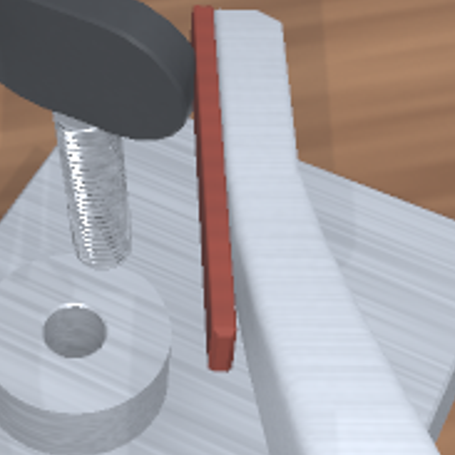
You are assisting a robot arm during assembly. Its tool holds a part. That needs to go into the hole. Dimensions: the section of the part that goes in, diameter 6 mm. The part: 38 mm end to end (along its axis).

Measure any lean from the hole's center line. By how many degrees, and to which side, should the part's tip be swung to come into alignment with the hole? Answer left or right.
4.7 degrees, left
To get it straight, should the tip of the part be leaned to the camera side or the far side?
Lean it 6.7° to the camera side.
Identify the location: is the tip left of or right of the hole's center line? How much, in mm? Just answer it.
right, 2.8 mm
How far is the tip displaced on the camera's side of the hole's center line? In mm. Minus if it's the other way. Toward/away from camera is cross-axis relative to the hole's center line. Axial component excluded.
-2.2
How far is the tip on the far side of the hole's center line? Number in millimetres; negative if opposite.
2.2
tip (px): x=103, y=245
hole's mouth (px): x=74, y=330
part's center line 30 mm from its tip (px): x=79, y=55
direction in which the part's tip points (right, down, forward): [0.08, 0.63, 0.77]
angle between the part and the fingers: 83.4 degrees
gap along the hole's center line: 11.0 mm
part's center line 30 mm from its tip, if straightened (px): x=108, y=25
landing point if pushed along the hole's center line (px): x=101, y=312
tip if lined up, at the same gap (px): x=74, y=263
